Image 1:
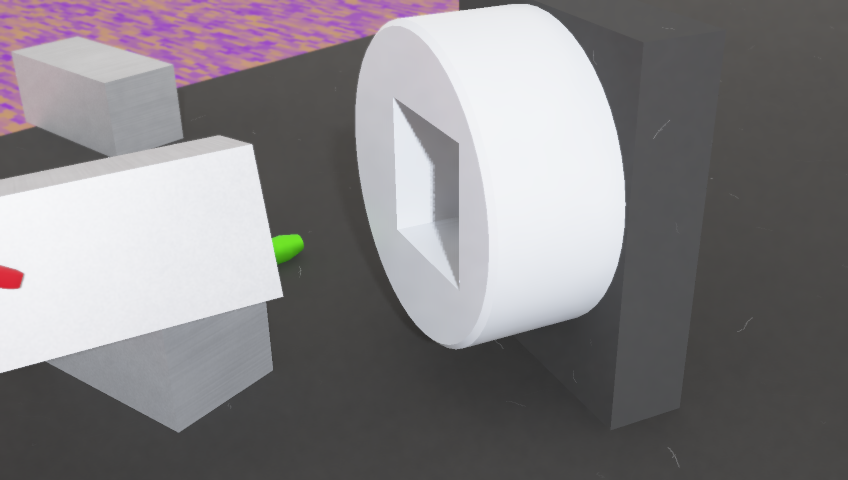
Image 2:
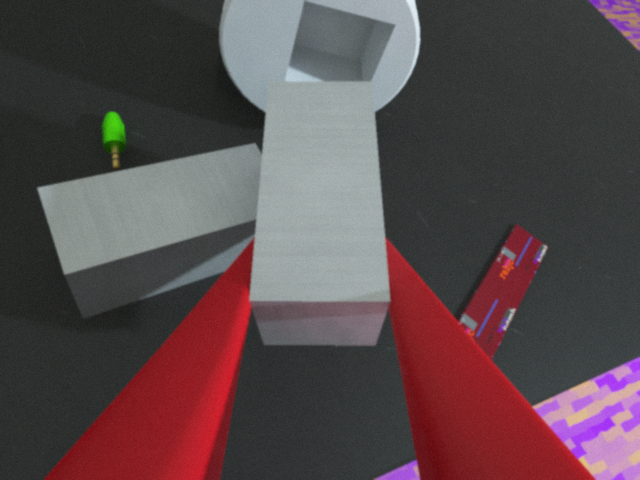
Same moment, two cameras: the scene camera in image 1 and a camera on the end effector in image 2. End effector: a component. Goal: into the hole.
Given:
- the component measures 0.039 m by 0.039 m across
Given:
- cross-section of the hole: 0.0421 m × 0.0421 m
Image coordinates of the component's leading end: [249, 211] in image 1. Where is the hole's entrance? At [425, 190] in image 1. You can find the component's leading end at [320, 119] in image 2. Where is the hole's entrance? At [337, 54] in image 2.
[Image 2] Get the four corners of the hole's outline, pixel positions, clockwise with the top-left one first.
[304, 0], [395, 24], [363, 98], [284, 80]
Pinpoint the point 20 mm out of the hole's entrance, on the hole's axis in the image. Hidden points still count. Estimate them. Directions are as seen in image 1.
[357, 204]
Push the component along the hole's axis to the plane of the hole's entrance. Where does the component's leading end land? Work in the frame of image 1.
[412, 179]
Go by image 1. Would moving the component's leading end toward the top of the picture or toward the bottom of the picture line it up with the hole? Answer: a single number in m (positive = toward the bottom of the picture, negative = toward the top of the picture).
0.004
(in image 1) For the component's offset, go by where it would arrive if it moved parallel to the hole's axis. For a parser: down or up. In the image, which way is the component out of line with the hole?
up
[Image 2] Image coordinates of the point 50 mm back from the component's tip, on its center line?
[320, 220]
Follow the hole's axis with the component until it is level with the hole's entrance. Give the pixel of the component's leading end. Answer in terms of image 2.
[320, 49]
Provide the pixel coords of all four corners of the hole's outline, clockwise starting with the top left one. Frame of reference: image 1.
[392, 96], [459, 143], [459, 290], [397, 229]
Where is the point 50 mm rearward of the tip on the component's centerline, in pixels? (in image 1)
[53, 257]
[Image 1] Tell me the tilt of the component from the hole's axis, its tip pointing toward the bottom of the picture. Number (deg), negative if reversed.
-2
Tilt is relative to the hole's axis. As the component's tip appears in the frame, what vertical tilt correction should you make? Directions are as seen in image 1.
Tip tilted down
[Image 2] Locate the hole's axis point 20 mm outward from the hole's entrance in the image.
[338, 81]
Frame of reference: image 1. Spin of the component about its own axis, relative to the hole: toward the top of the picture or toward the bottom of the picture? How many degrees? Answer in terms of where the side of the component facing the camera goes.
Up, 15°
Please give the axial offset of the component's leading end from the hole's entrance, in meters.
0.047 m
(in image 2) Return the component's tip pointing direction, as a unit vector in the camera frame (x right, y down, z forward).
[0.00, -0.86, 0.51]
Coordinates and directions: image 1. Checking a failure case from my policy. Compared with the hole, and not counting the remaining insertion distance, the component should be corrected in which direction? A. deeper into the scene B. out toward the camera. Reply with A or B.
B
